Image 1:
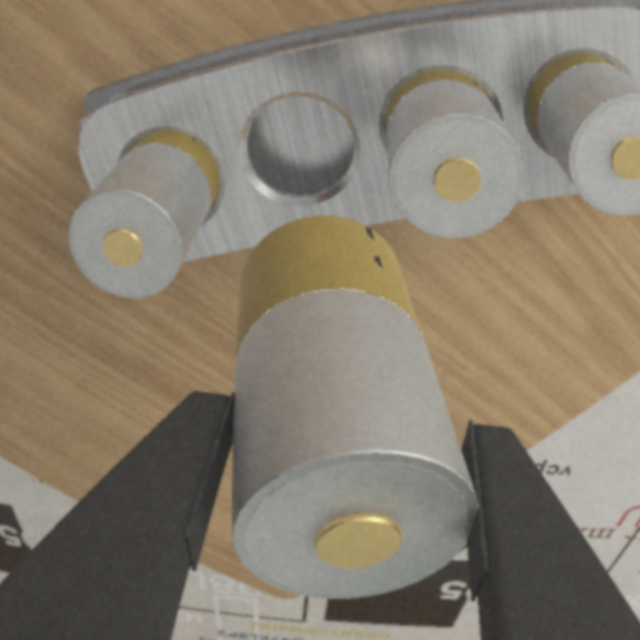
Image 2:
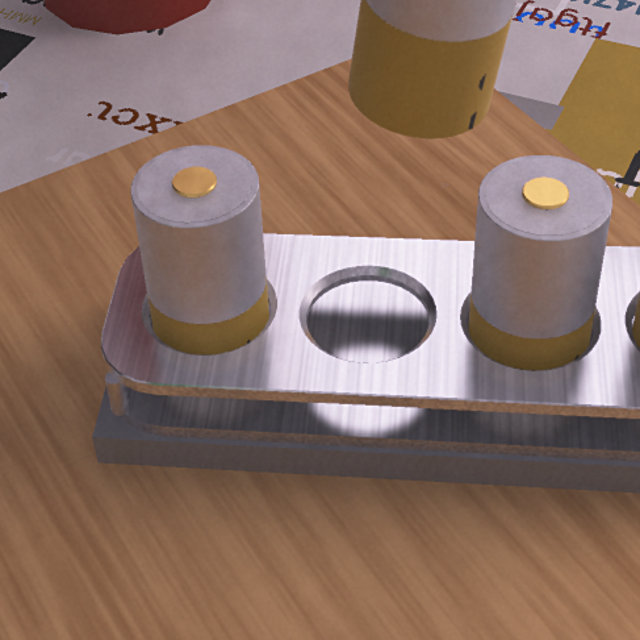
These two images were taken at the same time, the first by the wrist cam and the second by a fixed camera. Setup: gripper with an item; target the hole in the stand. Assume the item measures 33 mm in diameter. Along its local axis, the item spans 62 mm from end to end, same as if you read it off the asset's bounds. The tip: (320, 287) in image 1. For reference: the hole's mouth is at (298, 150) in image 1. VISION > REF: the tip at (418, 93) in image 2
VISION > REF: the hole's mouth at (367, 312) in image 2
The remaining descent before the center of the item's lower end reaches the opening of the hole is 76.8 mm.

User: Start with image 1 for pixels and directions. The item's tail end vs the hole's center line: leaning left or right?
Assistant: right
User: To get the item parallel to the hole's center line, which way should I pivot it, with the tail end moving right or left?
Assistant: left
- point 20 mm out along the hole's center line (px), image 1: (290, 174)
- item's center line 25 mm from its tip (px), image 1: (331, 365)
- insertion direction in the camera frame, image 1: [-0.05, -0.64, 0.77]
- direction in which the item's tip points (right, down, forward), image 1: [-0.19, -0.63, 0.75]
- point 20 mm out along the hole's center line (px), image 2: (367, 259)
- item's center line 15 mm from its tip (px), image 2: (429, 39)
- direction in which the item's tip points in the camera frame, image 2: [-0.09, 0.67, 0.74]
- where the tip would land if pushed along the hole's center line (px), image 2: (411, 325)
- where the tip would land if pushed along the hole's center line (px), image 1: (340, 155)
